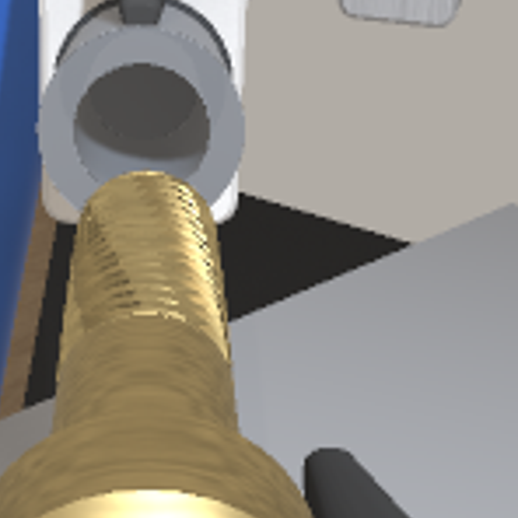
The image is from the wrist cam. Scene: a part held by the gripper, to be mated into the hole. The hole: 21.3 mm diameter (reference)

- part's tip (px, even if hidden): (146, 233)
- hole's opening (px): (141, 131)
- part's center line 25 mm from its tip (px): (145, 308)
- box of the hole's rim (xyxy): [73, 63, 209, 197]
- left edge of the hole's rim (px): (73, 131)
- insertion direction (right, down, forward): [-0.04, -0.21, 0.98]
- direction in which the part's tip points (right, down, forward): [-0.04, -0.35, 0.94]
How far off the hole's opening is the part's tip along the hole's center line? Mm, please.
Can't tell exactly from nearly end-on: probably 11 to 34 mm. A look from the side would help.
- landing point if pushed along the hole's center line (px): (146, 198)
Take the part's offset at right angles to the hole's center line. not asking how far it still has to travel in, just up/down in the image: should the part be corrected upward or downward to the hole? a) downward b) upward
b
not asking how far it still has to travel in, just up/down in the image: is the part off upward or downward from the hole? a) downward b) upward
a
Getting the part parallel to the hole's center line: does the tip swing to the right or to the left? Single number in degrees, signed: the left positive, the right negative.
0.0
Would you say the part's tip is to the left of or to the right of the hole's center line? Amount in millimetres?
0.7 mm right
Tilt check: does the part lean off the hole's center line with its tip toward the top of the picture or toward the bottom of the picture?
up
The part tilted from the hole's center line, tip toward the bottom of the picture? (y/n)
no
